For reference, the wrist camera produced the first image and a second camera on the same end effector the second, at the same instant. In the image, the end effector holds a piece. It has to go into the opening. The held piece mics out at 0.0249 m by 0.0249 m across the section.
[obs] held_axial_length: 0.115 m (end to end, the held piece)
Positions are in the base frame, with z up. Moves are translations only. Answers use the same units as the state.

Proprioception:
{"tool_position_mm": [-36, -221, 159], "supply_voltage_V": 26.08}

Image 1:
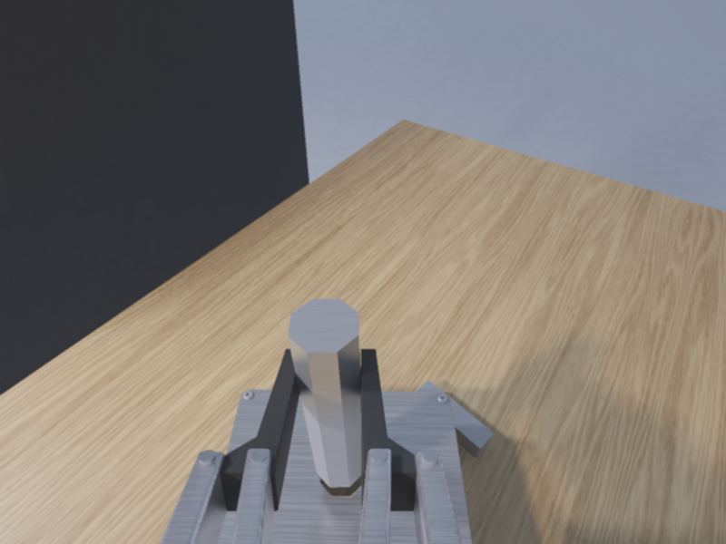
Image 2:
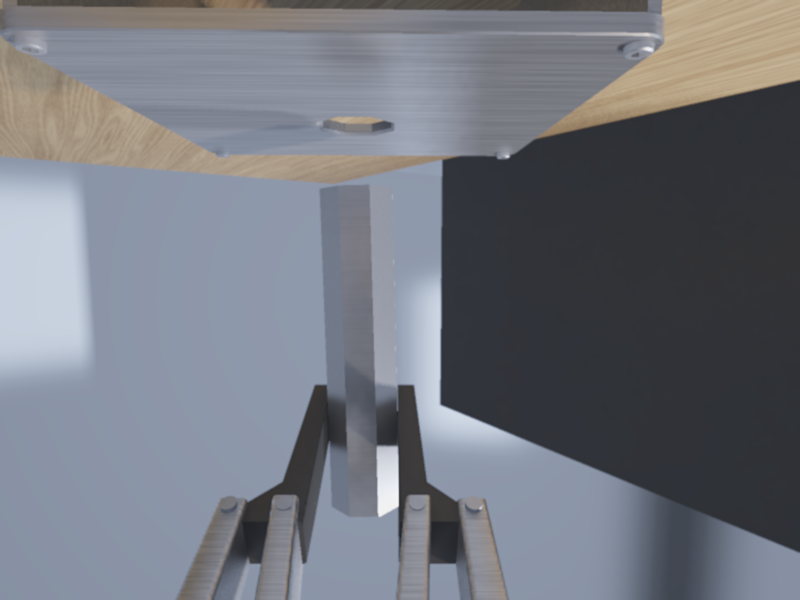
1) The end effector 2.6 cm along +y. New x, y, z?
[-36, -195, 159]
